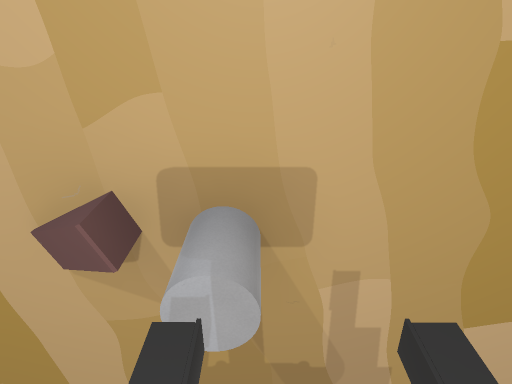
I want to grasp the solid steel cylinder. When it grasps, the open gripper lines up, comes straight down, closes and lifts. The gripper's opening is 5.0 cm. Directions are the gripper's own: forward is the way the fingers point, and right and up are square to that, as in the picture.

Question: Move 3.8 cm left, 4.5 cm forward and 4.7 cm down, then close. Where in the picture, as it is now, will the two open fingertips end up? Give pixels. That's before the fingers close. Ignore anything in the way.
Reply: (142, 328) and (255, 328)

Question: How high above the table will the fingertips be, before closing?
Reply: 2.5 cm

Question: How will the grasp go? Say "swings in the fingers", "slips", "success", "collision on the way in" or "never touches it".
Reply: never touches it

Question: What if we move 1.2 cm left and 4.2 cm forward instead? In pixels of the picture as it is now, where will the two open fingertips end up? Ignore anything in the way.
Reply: (190, 242) and (324, 241)

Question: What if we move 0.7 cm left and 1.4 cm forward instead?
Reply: (186, 294) and (357, 294)
